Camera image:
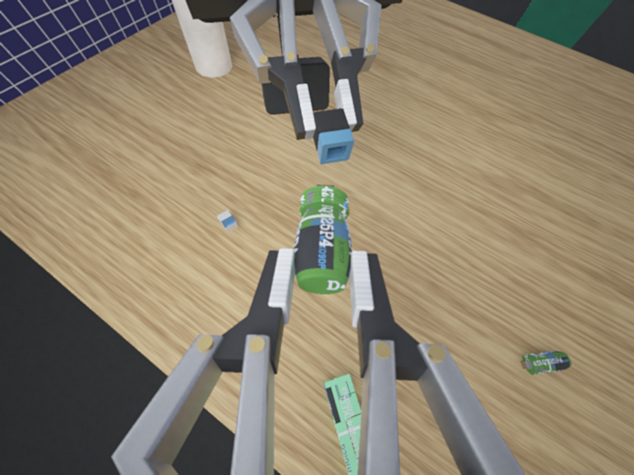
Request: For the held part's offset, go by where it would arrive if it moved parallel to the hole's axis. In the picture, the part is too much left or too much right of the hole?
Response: Too much left

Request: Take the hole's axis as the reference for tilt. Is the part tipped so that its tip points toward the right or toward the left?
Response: Its tip points toward the right.

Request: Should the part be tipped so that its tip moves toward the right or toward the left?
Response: Its tip should move toward the left.

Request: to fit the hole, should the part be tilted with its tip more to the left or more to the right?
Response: left

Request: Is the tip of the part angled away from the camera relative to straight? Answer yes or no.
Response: yes

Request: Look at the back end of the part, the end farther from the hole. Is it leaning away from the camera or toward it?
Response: Toward it

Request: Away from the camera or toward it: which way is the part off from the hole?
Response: away

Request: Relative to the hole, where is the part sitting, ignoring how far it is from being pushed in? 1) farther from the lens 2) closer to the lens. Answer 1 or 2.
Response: 1

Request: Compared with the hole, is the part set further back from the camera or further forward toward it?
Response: Further back
